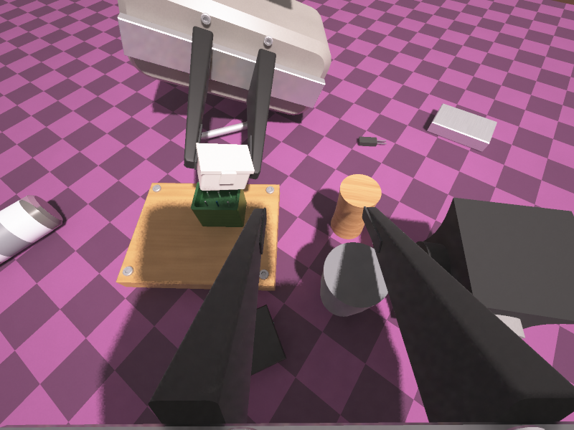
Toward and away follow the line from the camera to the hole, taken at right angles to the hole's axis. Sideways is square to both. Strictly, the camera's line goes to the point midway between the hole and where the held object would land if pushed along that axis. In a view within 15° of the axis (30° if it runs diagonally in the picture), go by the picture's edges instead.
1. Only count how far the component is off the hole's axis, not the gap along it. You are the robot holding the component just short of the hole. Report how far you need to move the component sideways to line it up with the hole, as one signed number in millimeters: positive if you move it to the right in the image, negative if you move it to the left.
-5.4 mm

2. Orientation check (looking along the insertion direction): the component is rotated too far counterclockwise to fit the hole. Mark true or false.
True

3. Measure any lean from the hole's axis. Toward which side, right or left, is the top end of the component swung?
right

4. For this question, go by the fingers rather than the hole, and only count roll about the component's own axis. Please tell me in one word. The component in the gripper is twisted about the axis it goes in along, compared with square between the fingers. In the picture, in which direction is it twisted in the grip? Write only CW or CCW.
CCW

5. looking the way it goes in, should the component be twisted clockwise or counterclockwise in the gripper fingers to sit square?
clockwise
